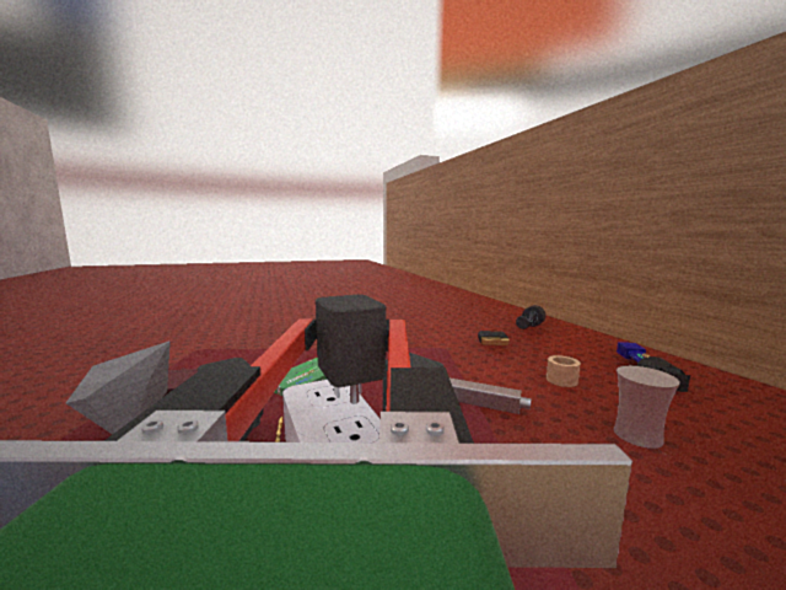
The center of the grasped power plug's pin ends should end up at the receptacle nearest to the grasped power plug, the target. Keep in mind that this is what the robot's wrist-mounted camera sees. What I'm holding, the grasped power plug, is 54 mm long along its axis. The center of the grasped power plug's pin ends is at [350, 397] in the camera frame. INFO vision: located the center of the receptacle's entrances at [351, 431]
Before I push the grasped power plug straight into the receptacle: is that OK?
Yes. It's lined up and straight, so push it straight in.
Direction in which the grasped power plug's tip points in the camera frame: [-0.01, 0.98, 0.19]
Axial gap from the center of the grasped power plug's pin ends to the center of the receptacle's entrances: 20.3 mm
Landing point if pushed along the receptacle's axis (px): [351, 431]
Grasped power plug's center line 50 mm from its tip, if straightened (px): [349, 308]
